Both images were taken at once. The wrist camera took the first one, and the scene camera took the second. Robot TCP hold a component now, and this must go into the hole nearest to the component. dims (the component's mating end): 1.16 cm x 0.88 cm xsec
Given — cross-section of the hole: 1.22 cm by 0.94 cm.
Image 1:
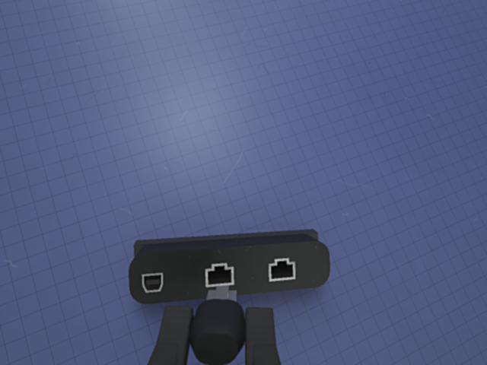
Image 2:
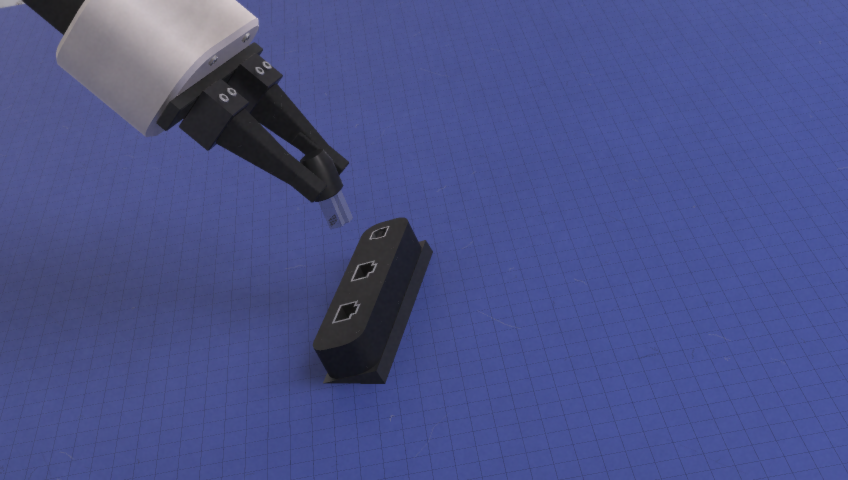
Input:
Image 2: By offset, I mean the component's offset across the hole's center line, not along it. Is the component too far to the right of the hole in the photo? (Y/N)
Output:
Y

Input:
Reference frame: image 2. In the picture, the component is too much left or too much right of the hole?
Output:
Too much right

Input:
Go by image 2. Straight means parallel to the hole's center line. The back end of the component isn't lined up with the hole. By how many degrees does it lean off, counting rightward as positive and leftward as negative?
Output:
+4°

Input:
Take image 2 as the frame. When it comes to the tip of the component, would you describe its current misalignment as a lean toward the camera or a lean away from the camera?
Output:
Toward

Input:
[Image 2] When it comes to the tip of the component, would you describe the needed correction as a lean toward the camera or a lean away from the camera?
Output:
Away
